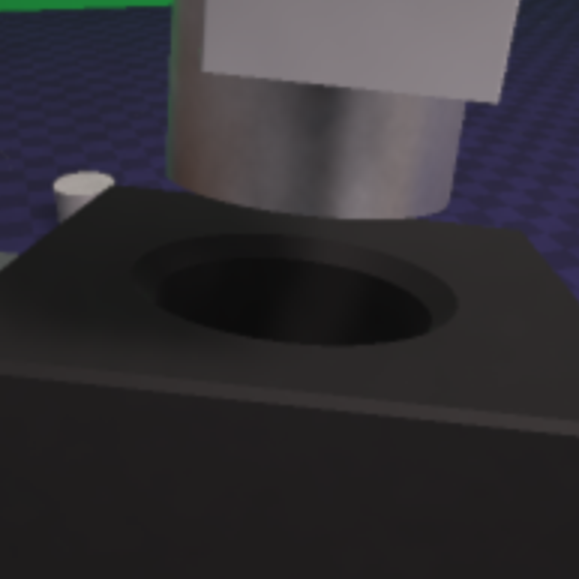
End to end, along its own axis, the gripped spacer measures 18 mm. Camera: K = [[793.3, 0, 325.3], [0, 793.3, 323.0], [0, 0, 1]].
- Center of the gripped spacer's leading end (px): x=308, y=182
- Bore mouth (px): x=297, y=279
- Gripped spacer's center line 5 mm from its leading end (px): x=315, y=121
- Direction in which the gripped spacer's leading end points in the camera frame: [-0.11, 0.93, 0.36]
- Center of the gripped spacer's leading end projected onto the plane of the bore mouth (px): x=297, y=288
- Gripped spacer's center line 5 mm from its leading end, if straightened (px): x=315, y=121
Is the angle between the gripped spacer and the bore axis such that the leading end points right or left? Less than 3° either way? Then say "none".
none
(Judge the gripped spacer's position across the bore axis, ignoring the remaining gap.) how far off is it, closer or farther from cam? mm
closer, 2 mm
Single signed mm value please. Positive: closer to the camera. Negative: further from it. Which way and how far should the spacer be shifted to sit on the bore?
-2
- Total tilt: 1°
